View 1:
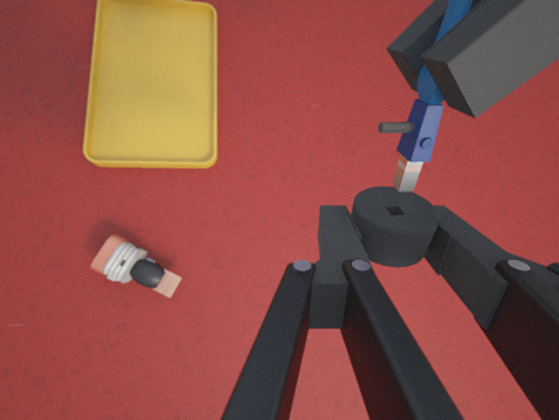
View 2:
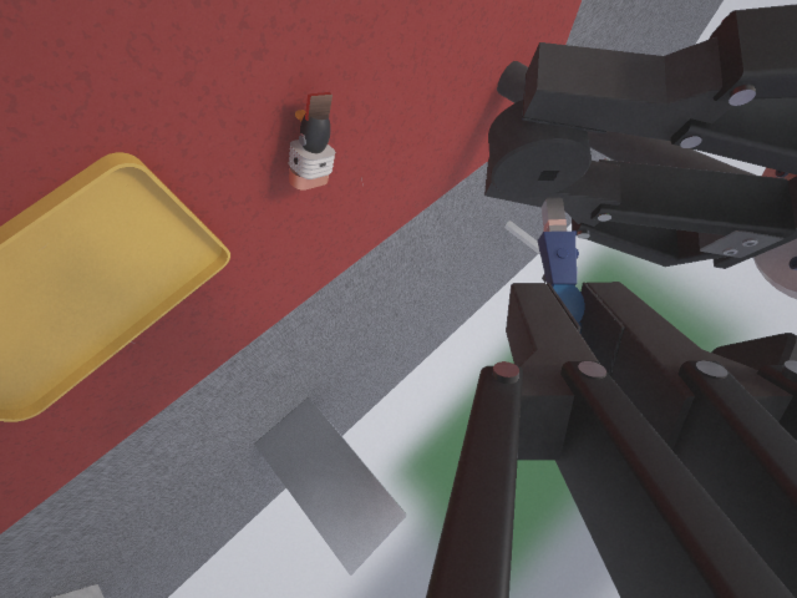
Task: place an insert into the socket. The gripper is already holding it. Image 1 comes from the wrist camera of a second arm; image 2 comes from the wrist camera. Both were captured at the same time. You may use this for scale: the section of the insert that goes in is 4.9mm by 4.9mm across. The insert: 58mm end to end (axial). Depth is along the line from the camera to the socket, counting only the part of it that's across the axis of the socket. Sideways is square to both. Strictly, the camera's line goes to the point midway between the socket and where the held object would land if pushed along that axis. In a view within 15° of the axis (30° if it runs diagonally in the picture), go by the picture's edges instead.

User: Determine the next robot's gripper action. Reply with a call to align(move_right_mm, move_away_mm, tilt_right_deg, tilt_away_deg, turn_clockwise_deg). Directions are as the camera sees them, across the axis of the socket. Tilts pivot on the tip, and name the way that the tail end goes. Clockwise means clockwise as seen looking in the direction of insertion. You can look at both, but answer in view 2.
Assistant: align(0.0, 0.0, 0, 0, 0)
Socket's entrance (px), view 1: [395, 210]
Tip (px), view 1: [401, 188]
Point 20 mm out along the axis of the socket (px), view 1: [411, 157]
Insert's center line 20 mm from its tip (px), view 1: [420, 128]
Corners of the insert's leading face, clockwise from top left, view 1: [393, 186], [404, 185], [410, 191], [398, 192]
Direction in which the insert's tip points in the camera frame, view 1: [-0.02, 0.82, 0.58]
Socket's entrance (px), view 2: [548, 176]
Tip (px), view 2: [551, 200]
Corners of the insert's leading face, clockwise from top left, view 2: [546, 197], [560, 197], [555, 204], [542, 204]
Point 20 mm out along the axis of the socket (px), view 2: [555, 234]
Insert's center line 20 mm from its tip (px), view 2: [559, 262]
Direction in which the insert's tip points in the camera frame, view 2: [0.00, -0.95, 0.30]
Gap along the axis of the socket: 0.9 cm
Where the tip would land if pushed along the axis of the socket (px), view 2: [548, 176]
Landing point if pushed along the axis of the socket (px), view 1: [395, 210]
